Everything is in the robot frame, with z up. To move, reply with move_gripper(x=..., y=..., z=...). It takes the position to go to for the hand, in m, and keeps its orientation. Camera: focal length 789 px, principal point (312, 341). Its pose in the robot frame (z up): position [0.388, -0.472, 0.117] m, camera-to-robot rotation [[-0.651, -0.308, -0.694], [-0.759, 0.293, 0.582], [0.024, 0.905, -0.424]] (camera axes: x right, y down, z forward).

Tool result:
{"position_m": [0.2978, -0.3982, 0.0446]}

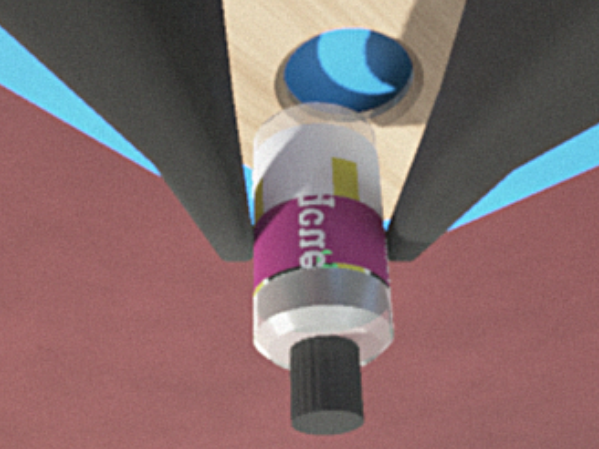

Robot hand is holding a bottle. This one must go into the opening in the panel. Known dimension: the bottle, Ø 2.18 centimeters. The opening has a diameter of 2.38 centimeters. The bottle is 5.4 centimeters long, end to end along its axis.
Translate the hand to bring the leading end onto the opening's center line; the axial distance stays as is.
move_gripper(x=0.2948, y=-0.4041, z=0.0446)
